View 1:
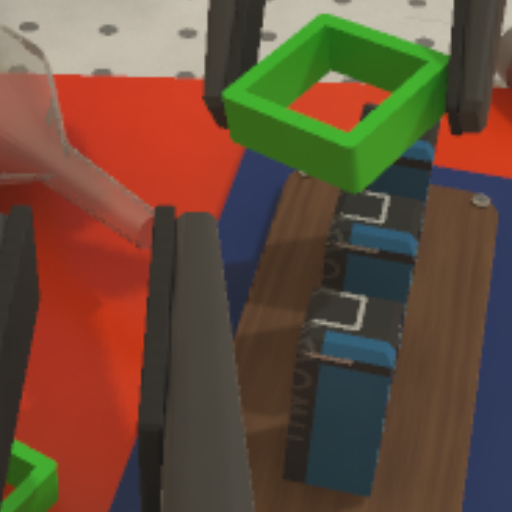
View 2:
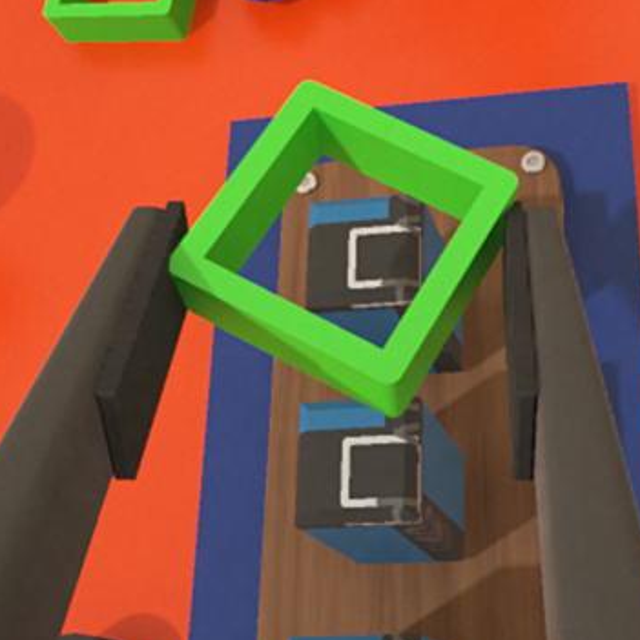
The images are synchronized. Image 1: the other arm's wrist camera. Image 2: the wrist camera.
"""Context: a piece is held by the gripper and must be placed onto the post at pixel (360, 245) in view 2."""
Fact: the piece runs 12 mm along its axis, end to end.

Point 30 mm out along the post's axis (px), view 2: (310, 168)
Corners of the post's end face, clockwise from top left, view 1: (321, 287), (395, 301), (385, 352), (308, 337)
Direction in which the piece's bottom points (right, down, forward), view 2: [0.00, 0.49, 0.87]
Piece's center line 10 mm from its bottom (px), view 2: (347, 228)
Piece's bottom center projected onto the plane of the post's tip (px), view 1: (326, 256)
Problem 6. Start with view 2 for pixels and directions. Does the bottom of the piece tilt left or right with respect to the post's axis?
Left
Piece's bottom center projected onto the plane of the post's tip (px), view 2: (410, 346)
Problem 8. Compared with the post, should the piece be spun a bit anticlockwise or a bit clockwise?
anticlockwise
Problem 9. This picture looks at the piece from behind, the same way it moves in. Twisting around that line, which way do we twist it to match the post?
Counterclockwise.
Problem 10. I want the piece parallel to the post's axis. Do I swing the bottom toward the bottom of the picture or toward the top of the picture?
Up
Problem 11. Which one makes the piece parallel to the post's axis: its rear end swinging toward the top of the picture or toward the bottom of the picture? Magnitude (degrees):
Down, 5°
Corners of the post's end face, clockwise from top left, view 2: (317, 207), (406, 199), (405, 285), (313, 292)
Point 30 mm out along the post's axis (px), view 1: (368, 209)
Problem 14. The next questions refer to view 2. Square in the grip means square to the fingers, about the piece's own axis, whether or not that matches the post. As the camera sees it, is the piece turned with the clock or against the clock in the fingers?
with
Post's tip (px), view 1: (352, 319)
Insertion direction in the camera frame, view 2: [0.18, 0.41, 0.90]
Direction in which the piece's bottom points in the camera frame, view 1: [0.15, 0.73, 0.66]
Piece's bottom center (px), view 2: (353, 263)
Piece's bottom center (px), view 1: (341, 122)
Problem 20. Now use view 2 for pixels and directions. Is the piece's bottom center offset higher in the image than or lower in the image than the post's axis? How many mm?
Lower, 19 mm
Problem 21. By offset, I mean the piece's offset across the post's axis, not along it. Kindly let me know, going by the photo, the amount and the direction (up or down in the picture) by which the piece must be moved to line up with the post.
Up, 19 mm
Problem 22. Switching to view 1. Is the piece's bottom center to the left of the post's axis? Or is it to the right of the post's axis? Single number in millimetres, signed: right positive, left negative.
-7
